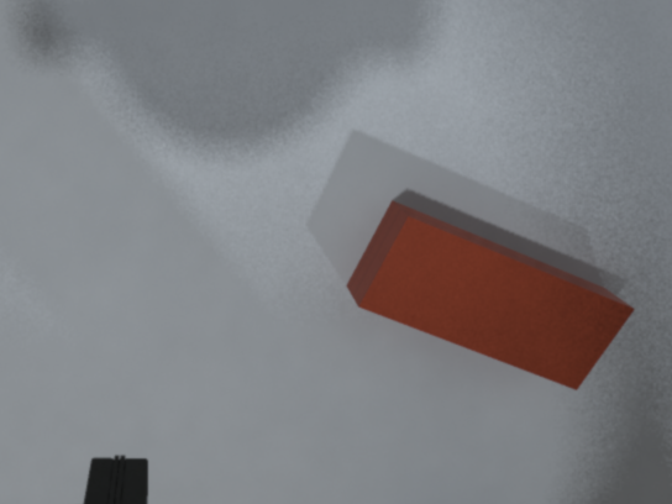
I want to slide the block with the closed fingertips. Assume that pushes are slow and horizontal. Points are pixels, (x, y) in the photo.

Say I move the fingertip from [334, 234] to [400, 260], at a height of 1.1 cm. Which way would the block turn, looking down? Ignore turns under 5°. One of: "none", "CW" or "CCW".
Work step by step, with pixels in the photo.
In the photo, it goes mostly right.
The center of mass is at [485, 297].
The push's line passes through the center of mass.
Pushing right, through the center of mass, slides it with almost no turn.
Answer: none
